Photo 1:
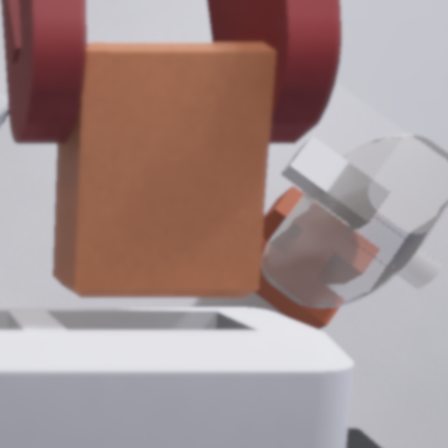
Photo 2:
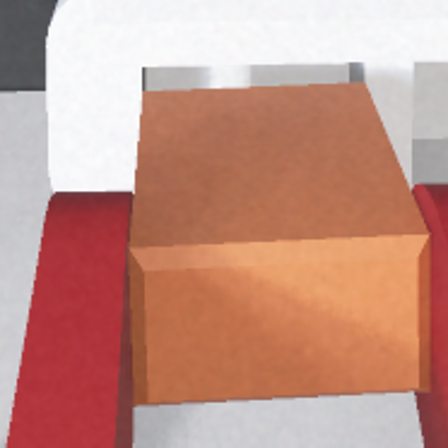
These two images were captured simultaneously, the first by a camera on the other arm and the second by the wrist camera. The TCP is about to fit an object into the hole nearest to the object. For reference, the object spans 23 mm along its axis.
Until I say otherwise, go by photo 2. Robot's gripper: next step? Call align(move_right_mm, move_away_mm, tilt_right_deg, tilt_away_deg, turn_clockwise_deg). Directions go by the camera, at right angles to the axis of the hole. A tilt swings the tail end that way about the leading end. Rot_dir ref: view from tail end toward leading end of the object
align(0.1, 0.2, 0, 0, 1)
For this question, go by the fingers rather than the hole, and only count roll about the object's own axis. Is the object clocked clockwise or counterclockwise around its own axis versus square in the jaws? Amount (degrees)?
1° counterclockwise
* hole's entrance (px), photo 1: (146, 320)
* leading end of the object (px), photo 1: (149, 291)
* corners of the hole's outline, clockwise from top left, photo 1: (46, 310), (217, 310), (259, 330), (66, 330)
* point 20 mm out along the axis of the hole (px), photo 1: (157, 114)
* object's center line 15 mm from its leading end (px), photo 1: (157, 137)
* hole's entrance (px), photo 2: (253, 126)
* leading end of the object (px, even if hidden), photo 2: (254, 141)
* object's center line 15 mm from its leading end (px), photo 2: (270, 248)
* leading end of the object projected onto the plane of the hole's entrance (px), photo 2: (252, 124)
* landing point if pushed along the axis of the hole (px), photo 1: (148, 320)
